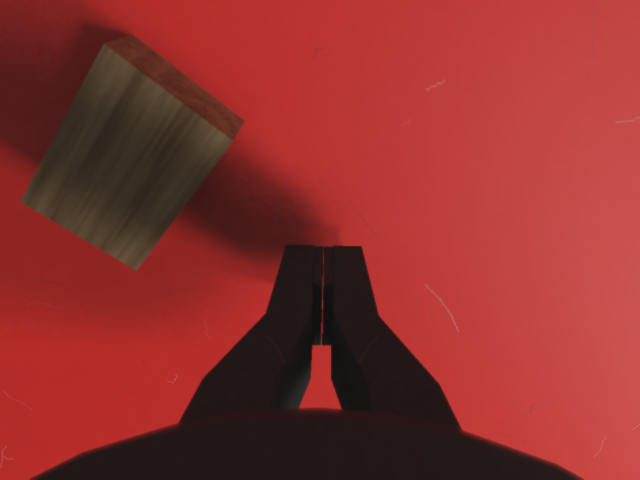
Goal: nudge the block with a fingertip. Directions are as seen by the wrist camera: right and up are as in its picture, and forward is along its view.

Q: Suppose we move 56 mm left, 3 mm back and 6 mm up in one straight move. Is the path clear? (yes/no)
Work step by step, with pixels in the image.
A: Path of the gripper's tip: (323, 276) to (119, 254)
Height above the table: 8 mm to 8 mm
After 33 mm, a finger hits the block at (153, 246).
Answer: no
